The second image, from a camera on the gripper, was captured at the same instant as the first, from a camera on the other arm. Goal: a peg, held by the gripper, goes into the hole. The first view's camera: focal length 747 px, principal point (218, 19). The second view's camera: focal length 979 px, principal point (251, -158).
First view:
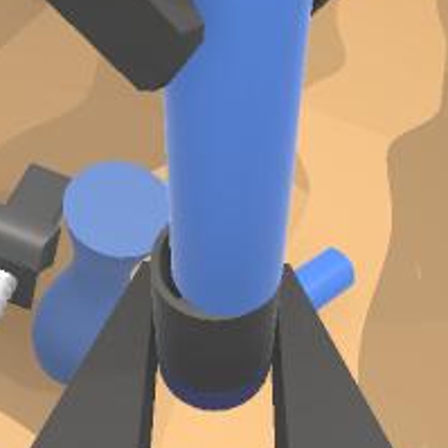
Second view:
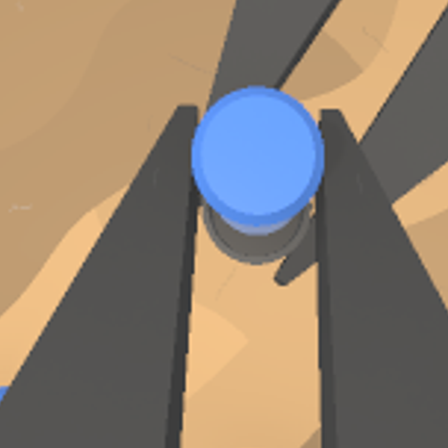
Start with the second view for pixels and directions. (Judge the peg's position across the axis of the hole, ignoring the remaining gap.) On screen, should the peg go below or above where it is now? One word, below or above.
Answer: below

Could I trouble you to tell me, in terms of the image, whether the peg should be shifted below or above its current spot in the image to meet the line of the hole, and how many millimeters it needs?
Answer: Below, 3.0 mm

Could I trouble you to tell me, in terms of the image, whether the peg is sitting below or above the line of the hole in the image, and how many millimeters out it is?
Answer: Above, 3.0 mm
